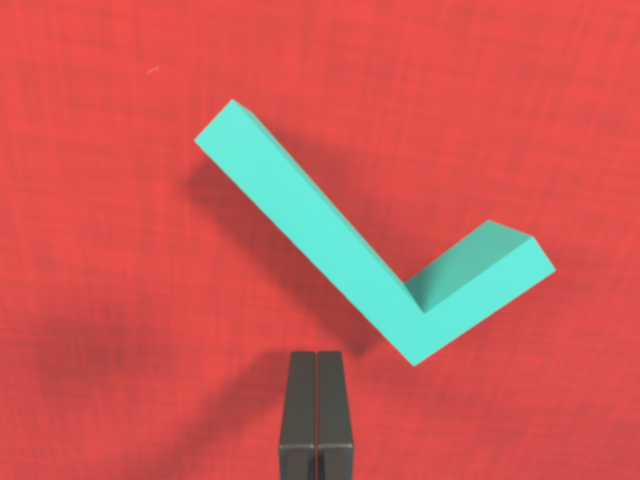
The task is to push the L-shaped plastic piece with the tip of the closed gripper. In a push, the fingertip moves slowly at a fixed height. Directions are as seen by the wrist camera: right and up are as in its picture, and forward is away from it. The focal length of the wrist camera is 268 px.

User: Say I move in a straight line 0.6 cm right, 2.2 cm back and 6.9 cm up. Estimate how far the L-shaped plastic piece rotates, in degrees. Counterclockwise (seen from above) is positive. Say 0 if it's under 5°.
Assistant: -26

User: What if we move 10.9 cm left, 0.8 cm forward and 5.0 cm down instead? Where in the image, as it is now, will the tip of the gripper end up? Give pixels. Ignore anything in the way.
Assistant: (75, 471)

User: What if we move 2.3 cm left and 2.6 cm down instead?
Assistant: (260, 430)

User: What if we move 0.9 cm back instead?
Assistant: (315, 380)
